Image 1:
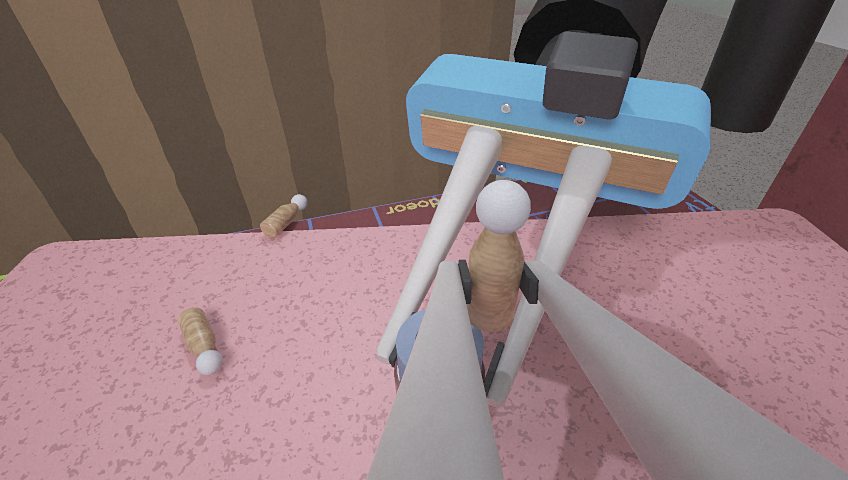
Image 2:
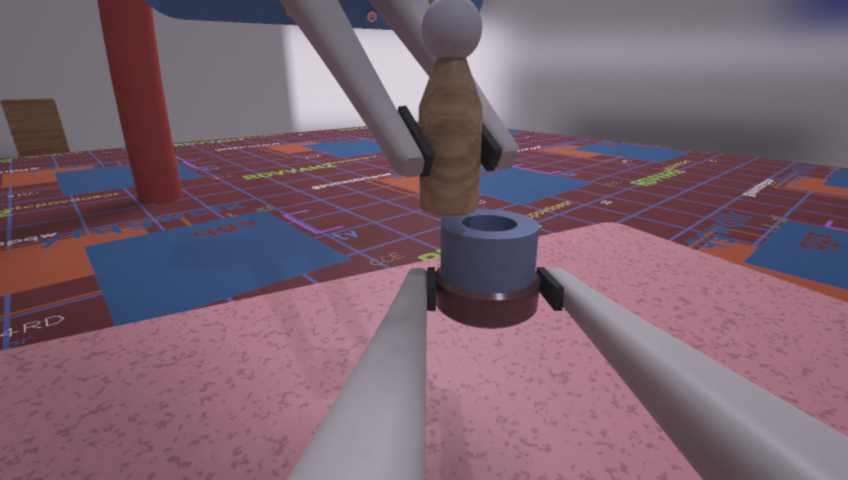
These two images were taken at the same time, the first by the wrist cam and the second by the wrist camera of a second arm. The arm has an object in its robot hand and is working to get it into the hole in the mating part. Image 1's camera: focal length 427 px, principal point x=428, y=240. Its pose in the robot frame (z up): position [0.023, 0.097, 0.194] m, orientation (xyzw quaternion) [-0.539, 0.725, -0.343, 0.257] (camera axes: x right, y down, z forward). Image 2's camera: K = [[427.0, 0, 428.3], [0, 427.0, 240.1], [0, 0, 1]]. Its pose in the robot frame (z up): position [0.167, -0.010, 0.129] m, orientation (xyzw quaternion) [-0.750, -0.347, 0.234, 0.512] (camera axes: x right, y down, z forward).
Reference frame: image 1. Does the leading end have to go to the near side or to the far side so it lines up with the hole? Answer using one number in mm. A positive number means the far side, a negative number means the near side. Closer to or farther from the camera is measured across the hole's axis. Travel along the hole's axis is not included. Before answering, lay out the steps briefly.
Image 1: leading end at x=489, y=313, hole at x=439, y=340
Image 2: leading end at x=448, y=207, hole at x=489, y=222
Let g be the gap along the axis, d the offset away from image 1's camera, and s the offset to the right in image 1
s ≈ 13.6 mm
In image 1 it looks 8.0 mm out along the axis: 0.59 g + 0.8 d - 0.07 s = 8.0
In image 2 it looks 3.1 mm out along the axis: 0.95 g - 0.27 d - 0.13 s = 3.1
Solving: g = 6.9 mm, d = 6.1 mm
Answer: -6.1
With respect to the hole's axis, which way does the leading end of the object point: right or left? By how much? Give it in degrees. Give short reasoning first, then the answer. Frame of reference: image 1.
Leading end at x=489, y=313
30 mm back along its center line: x=499, y=233
If it were straight, that would be at x=499, y=233
The difference has a component of 0.0 px right
At about 4.16 px/mm, that's 0.0 / 4.16 = 0.0 mm
Its rear end leans asin(0.0 / 30) = 0° that way
Answer: 0°
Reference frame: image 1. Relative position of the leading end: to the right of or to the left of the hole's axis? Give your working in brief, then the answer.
Leading end at x=489, y=313, hole at x=439, y=340
Gap along the axis ≈ 6.8 mm
Pushed straight in, it lands at x=487, y=328
Its miss has a component of 46.3 px right
Scale that way ≈ 3.4 px/mm
Offset = 46.3 / 3.4 = 13.6 mm
Answer: Right
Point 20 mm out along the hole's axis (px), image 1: x=440, y=294
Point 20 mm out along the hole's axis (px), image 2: x=493, y=145
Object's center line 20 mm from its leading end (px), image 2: x=450, y=120
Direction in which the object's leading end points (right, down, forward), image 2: [0.00, 0.94, 0.34]
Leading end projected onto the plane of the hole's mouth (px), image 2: x=448, y=235
